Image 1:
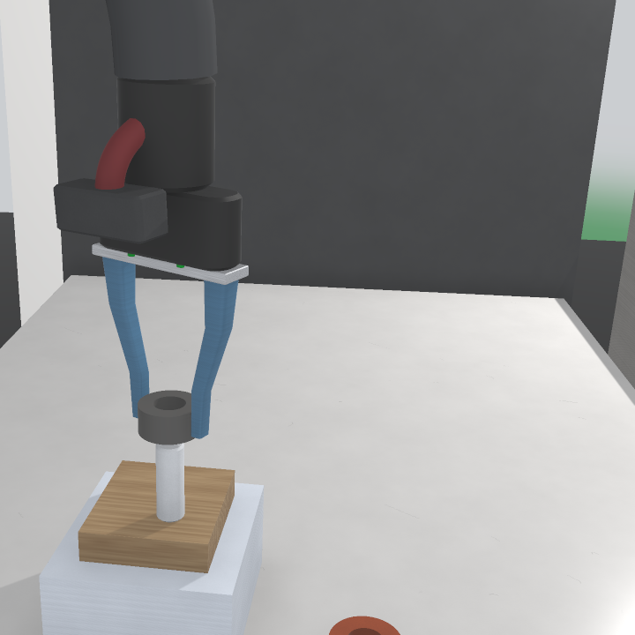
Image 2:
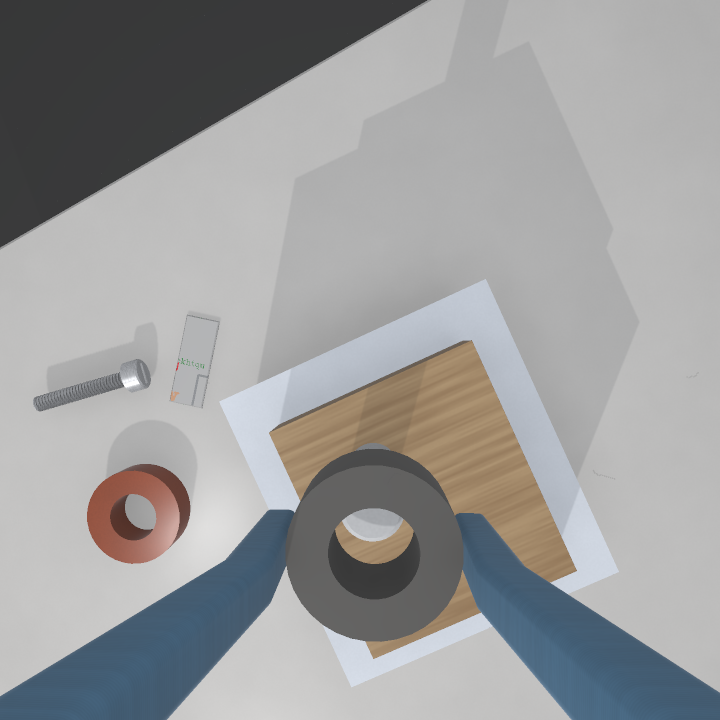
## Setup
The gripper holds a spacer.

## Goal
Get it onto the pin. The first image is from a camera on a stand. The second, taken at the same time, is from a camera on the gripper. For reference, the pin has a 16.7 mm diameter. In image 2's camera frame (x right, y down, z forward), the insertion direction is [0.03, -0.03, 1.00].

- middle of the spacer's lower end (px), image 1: (169, 430)
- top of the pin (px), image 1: (169, 443)
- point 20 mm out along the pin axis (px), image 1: (169, 412)
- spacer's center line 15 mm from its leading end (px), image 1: (169, 407)
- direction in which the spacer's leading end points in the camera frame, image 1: [-0.04, 0.94, 0.33]
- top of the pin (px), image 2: (372, 510)
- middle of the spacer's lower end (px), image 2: (374, 524)
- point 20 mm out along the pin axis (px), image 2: (371, 539)
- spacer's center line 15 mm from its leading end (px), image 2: (374, 549)
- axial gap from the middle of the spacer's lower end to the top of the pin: 8.1 mm
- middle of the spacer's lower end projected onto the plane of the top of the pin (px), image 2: (374, 513)
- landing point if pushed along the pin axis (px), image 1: (170, 442)
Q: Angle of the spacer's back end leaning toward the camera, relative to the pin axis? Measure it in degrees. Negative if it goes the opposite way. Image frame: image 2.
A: 0.0
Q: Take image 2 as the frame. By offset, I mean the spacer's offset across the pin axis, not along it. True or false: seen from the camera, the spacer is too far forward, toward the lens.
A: False
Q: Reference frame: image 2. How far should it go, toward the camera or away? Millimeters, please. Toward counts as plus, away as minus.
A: +0.8 mm
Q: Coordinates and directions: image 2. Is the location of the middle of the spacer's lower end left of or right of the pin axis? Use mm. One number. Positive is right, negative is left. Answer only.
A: 0.6
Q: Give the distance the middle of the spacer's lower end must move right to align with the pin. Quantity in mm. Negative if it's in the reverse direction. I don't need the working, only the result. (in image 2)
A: -0.6
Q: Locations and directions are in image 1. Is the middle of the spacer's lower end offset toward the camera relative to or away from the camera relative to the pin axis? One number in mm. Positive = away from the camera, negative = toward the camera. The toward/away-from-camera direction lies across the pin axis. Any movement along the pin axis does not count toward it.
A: 1.0
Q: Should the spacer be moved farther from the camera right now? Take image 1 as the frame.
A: No
